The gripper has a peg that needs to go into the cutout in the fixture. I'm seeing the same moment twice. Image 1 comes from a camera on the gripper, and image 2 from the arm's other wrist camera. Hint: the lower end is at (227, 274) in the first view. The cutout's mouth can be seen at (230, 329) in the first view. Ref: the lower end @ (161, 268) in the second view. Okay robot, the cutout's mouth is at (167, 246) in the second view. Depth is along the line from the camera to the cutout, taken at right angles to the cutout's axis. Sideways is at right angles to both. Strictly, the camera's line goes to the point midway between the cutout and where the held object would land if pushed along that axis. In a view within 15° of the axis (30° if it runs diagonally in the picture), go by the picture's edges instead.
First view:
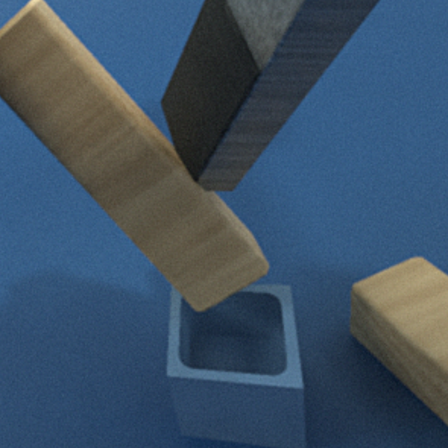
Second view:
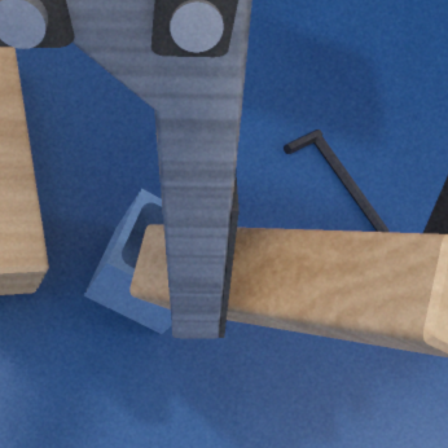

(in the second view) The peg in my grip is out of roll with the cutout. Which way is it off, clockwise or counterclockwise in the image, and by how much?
Counterclockwise, by 17°.
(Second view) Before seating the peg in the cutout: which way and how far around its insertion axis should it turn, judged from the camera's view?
clockwise 17°
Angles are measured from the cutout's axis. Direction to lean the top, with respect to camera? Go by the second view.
Away from the camera.
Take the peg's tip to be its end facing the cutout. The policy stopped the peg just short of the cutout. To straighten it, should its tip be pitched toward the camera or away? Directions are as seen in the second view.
Its tip should be pitched toward the camera.
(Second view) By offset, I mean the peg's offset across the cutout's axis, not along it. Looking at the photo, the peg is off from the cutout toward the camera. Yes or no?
Yes
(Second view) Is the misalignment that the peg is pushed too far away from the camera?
No
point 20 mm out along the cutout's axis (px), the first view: (218, 248)
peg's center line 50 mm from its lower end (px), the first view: (34, 61)
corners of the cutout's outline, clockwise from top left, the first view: (180, 289), (280, 292), (289, 377), (178, 367)
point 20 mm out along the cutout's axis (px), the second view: (206, 201)
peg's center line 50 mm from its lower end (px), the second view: (404, 294)
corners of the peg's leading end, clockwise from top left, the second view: (146, 228), (190, 248), (174, 306), (129, 291)
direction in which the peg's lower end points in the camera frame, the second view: [-0.70, -0.09, 0.71]
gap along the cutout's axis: 5 mm
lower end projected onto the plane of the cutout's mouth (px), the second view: (153, 277)
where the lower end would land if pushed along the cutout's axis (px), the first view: (229, 291)
